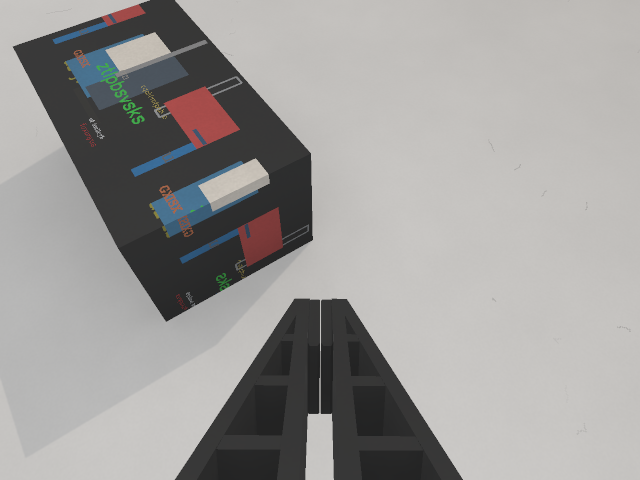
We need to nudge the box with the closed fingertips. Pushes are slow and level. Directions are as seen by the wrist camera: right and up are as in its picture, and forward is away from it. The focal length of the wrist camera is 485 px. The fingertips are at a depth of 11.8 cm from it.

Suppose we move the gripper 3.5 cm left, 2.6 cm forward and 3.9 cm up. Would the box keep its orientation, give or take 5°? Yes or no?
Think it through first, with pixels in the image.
The push goes from (320, 330) to (202, 181).
In the image, it goes mostly up.
The center of mass is at (167, 146). Projected to the push's height, it's at (161, 129).
The push's line passes through the center of mass.
Pushing up, through the center of mass, slides it with almost no turn.
Answer: Yes
